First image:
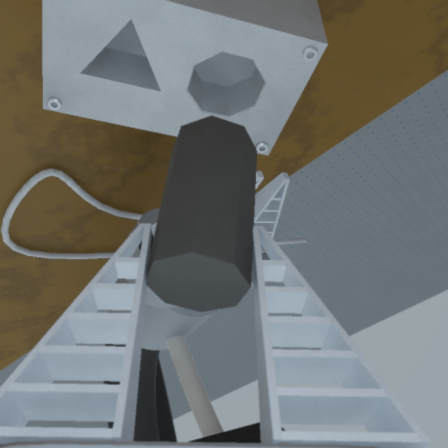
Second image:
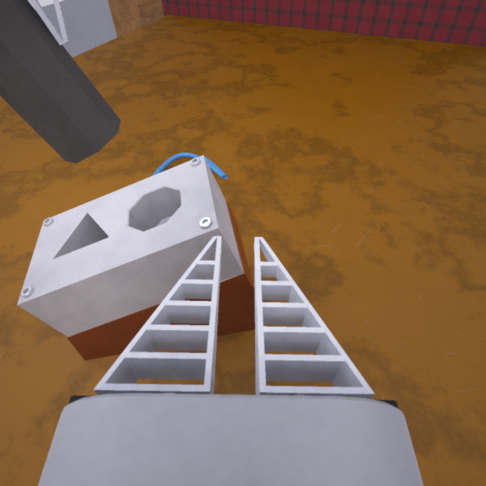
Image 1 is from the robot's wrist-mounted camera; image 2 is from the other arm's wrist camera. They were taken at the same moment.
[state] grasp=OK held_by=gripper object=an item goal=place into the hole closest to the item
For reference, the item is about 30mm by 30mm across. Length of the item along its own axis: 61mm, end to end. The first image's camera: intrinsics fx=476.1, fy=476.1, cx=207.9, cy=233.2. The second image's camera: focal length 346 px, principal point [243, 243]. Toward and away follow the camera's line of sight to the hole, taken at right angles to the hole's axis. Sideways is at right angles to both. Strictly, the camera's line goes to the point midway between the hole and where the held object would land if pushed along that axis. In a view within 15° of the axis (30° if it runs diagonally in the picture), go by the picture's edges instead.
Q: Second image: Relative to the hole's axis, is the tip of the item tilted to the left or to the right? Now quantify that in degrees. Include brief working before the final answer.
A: Tip at [93, 140]
30 mm back along its center line: [42, 83]
If it were straight, that would be at [48, 80]
The difference has a component of 6.3 px to the left
At about 2.46 px/mm, that's 6.3 / 2.46 = 2.6 mm
Its rear end leans asin(2.6 / 30) = 5° that way, so its tip points to the right
So: 5° right

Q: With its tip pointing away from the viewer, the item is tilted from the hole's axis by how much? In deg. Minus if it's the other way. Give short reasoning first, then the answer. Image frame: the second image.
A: Tip at [93, 140]
30 mm back along its center line: [42, 83]
If it were straight, that would be at [48, 80]
The difference has a component of 1.2 px away from the viewer
At about 0.6 px/mm, that's 1.2 / 0.6 = 2.0 mm
Its rear end leans asin(2.0 / 30) = 4° that way, so its tip points toward the viewer
So: -4

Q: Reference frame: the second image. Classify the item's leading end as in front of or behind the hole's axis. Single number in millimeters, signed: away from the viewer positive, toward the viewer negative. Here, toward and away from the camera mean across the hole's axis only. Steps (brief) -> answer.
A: The second image: tip at [93, 140], hole at [154, 207]
The first image: tip at [214, 150], hole at [225, 87]
Let g be the gap along the axis, d the offset away from the second image's camera, and s the offset to the right in the second image
s ≈ -4.8 mm
In the second image it looks 41.4 mm out along the axis: 0.83 g + 0.56 d + 0.01 s = 41.4
In the first image it looks 22.8 mm out along the axis: 0.61 g - 0.79 d - 0.04 s = 22.8
Solving: g = 45.5 mm, d = 6.5 mm
So: +6.5

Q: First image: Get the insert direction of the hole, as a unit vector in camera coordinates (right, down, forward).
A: [0.00, -0.81, 0.58]

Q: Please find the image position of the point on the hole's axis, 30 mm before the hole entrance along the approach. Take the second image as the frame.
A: [124, 165]

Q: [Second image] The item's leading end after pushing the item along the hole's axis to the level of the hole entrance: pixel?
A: [143, 207]

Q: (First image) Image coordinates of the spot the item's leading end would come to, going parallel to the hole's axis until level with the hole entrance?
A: [213, 75]
